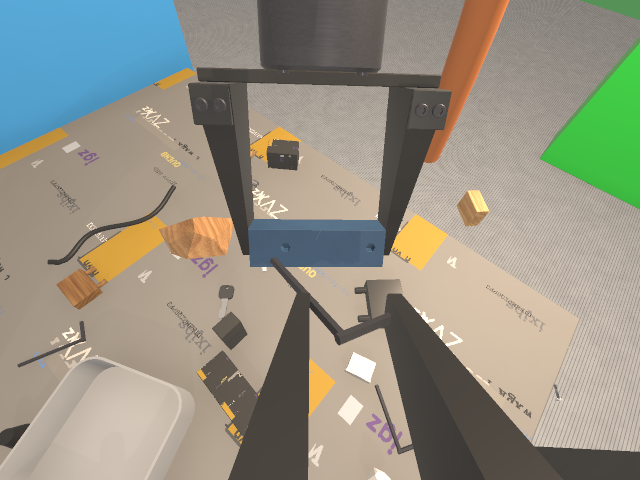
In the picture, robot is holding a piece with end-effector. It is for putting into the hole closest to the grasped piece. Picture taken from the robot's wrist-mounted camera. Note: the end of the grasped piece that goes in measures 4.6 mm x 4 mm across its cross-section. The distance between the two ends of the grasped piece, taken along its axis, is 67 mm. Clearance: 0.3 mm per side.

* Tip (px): (273, 260)
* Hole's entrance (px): (285, 247)
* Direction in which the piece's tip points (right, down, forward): [-0.50, -0.38, 0.77]
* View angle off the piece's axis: 35.6°
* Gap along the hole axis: 20.8 mm
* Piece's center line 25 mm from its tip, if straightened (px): (268, 282)
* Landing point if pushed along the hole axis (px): (276, 246)
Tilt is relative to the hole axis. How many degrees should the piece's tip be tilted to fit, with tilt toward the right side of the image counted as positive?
28.5°
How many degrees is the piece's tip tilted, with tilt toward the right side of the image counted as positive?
-28.5°
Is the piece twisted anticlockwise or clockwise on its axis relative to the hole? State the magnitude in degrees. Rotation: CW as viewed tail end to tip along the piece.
Can't tell exactly from this view: probably between 25.0° clockwise and 7.0° anticlockwise. A closer look or another angle would help.
